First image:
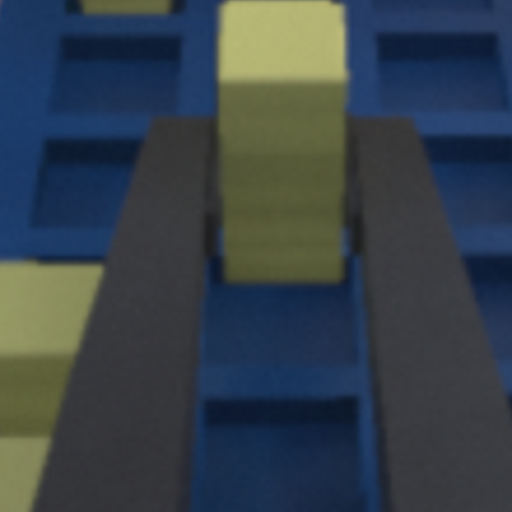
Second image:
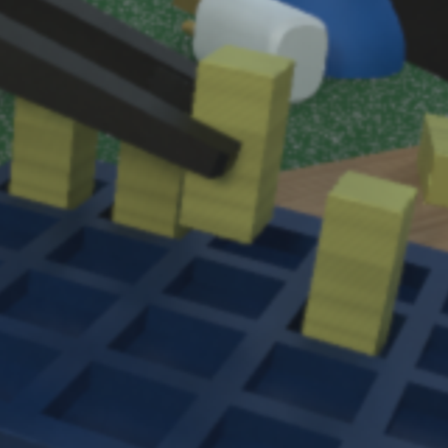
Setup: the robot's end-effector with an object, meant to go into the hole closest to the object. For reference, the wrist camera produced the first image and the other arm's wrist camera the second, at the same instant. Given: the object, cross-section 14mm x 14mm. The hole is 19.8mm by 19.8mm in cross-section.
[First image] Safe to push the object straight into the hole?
Yes. It's lined up and straight, so push it straight in.
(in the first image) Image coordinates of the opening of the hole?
(280, 308)
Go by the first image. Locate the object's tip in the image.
(283, 244)
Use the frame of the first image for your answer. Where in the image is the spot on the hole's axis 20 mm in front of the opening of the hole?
(279, 197)
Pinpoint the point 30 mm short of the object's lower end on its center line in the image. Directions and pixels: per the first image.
(281, 55)
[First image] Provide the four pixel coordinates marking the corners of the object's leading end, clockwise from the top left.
(231, 209), (334, 208), (336, 281), (229, 282)
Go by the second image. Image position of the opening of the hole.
(225, 286)
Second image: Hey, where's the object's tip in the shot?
(226, 222)
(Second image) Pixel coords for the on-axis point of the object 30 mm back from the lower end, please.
(246, 71)
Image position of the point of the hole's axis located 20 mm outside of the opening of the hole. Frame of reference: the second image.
(239, 191)
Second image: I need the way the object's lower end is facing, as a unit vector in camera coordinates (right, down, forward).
[-0.04, 0.89, 0.46]
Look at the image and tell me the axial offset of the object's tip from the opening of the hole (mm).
13 mm
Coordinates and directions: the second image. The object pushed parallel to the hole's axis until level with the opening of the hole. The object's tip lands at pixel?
(217, 285)
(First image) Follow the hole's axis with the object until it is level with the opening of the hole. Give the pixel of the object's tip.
(283, 317)
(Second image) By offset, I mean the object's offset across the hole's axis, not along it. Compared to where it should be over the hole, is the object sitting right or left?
left
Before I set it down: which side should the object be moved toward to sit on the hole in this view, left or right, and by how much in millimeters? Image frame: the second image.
Right, 2 millimeters
